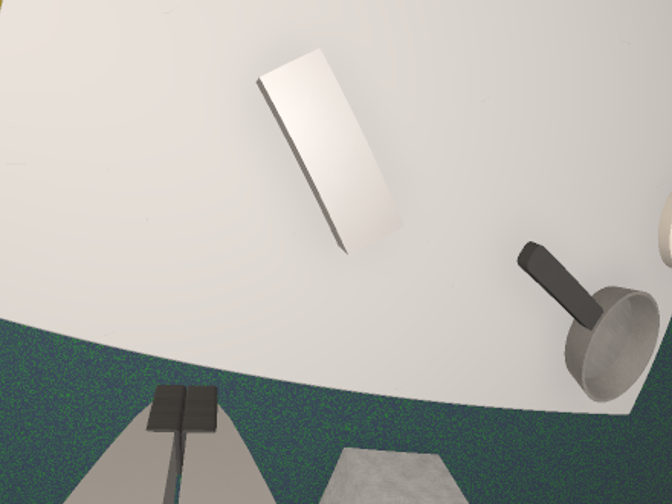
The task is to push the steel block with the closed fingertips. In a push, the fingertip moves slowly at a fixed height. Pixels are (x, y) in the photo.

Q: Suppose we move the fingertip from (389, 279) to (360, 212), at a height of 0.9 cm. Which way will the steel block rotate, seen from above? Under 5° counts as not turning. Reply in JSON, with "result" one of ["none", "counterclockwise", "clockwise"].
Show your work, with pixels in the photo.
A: In the photo, it goes mostly up.
The center of mass is at (331, 152).
The push's line passes through the center of mass.
Pushing up, through the center of mass, slides it with almost no turn.
Answer: {"result": "none"}
